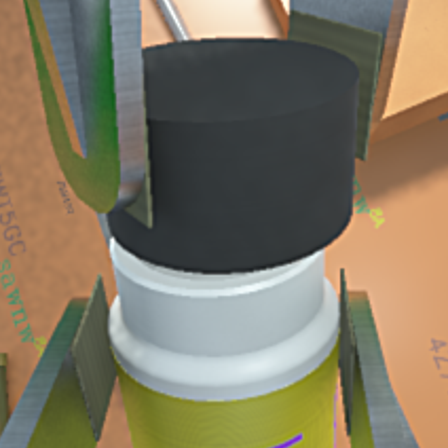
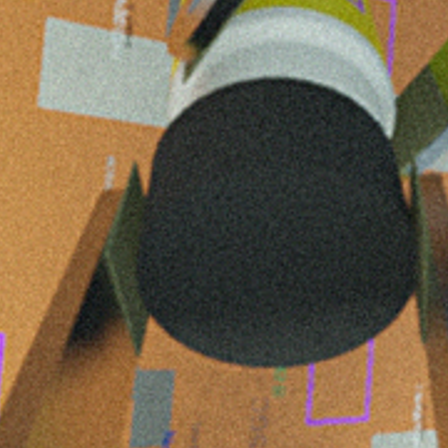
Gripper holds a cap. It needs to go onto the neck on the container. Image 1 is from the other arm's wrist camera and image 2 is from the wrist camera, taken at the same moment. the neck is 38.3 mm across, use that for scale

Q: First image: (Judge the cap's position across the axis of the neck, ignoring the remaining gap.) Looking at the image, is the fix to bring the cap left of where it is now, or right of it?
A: The fix is to bring it left.

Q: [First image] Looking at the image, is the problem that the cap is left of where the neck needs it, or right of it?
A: It's right of it.

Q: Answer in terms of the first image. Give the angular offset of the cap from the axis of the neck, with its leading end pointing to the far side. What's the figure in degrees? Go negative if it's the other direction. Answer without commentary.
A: 0

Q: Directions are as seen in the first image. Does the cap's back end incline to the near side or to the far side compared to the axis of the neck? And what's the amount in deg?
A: 0°
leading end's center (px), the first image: [231, 208]
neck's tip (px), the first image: [218, 231]
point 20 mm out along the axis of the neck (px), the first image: [208, 123]
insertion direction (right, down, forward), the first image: [0.02, 0.82, 0.57]
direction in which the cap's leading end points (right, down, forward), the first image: [0.02, 0.82, 0.57]
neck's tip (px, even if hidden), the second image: [287, 172]
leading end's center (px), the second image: [275, 181]
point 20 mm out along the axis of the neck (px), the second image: [292, 248]
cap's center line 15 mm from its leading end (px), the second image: [278, 239]
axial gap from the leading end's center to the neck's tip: 4.4 mm
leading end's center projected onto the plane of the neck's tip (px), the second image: [274, 166]
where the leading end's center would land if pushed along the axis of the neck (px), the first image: [232, 230]

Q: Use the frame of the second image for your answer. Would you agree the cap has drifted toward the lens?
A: Yes

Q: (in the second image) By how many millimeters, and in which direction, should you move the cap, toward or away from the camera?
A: 1.5 mm away from the camera
